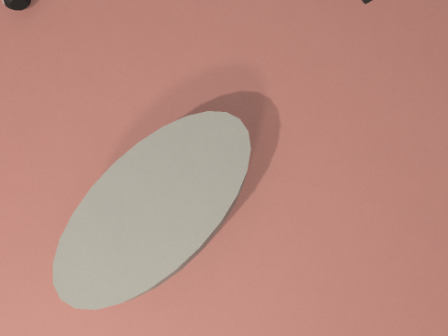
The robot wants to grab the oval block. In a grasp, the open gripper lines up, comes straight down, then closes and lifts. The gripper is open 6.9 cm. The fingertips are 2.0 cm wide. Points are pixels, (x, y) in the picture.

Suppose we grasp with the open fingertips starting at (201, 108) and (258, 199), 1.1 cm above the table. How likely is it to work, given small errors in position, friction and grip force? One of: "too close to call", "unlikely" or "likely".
too close to call
